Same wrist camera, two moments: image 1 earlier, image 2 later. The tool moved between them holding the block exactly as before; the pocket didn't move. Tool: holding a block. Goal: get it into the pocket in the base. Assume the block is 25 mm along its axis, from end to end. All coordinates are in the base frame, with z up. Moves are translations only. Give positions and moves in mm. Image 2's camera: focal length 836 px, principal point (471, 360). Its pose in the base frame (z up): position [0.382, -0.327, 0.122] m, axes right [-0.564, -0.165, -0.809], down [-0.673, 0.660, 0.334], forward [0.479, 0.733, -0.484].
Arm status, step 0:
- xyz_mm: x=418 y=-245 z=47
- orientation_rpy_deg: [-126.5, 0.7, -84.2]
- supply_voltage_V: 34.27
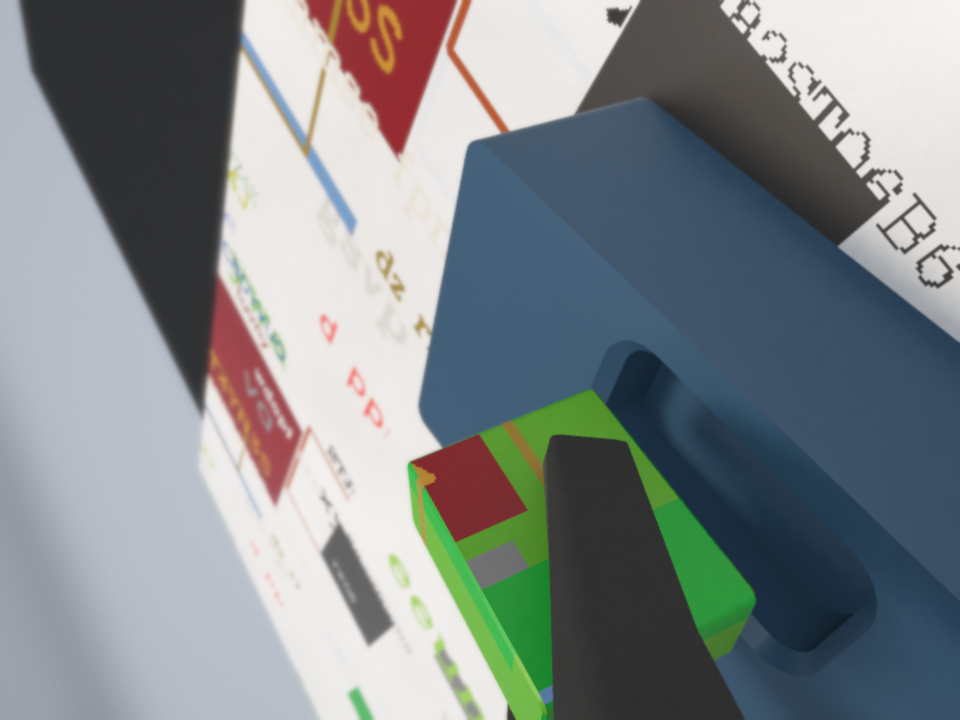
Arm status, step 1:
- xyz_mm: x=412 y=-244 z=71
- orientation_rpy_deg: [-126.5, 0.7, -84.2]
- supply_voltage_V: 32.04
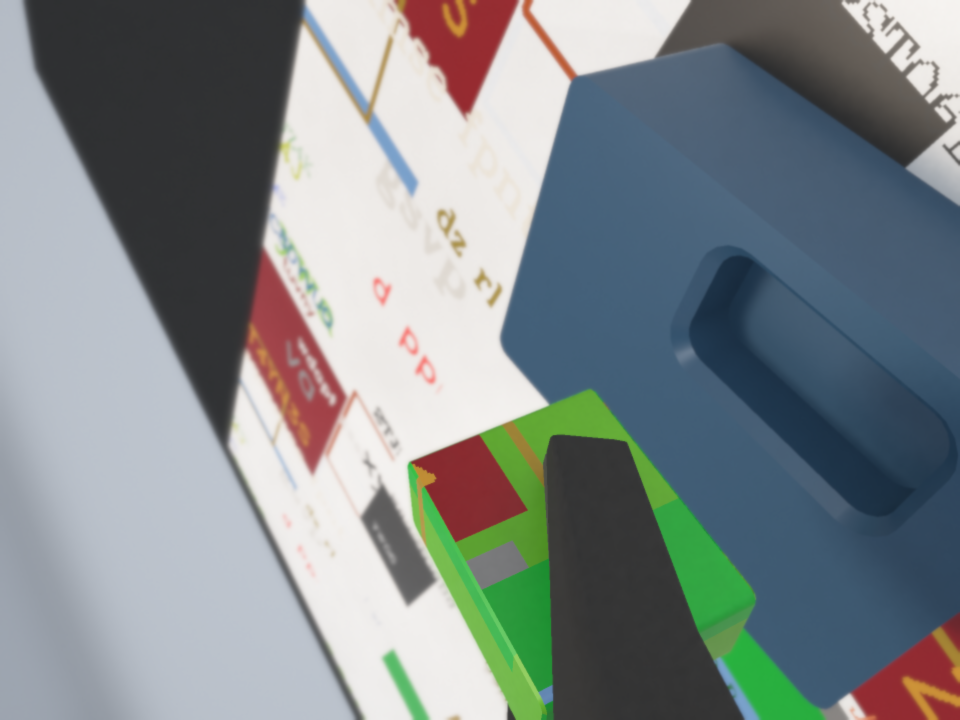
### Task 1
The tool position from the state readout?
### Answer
x=412 y=-244 z=71
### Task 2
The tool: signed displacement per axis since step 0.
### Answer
x=-6 y=1 z=24
